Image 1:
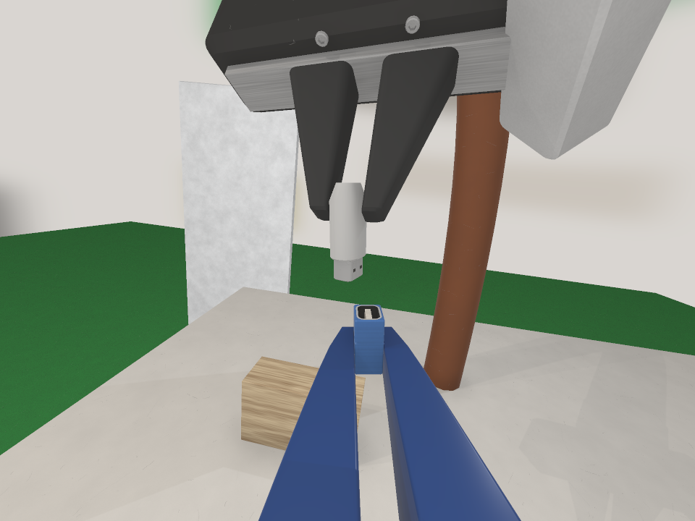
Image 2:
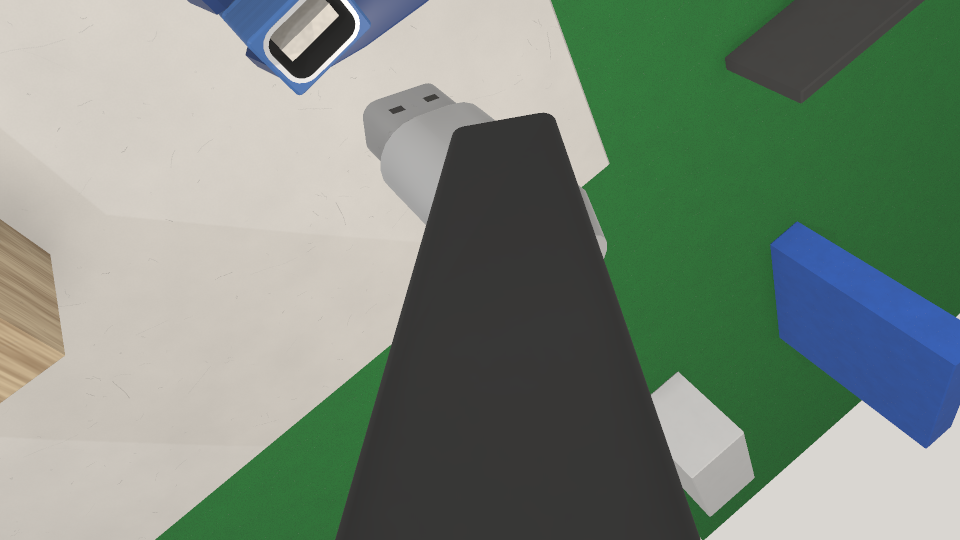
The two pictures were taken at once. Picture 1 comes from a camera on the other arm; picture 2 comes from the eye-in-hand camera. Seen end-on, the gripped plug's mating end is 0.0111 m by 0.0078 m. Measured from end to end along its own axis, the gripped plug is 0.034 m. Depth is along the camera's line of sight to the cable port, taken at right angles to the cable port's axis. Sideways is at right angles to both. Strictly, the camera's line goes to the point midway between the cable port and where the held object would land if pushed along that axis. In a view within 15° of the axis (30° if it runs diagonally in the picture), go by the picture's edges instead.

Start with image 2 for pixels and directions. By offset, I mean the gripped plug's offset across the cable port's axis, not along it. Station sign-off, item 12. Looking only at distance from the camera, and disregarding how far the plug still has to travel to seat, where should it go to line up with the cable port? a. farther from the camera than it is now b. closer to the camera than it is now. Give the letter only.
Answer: b

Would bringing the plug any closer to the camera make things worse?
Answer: No

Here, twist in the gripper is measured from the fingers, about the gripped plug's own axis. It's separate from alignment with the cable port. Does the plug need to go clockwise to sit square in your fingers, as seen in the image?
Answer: No

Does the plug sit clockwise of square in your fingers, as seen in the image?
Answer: Yes
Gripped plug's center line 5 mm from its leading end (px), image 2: (421, 135)
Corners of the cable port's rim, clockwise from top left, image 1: (357, 305), (377, 305), (380, 318), (358, 318)
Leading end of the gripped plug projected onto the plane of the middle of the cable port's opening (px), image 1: (348, 312)
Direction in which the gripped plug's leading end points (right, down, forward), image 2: [-0.57, -0.59, 0.57]
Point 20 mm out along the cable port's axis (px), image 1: (369, 263)
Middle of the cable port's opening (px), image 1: (368, 311)
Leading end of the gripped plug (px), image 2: (401, 117)
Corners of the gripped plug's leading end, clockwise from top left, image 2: (360, 104), (436, 78), (438, 129), (367, 155)
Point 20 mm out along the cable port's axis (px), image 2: (384, 101)
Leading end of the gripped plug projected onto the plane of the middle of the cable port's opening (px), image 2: (350, 69)
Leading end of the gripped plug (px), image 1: (348, 276)
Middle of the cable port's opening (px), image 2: (313, 35)

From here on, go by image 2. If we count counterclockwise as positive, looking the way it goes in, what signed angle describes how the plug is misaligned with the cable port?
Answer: -31°

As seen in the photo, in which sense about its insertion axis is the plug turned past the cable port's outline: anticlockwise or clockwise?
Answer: clockwise
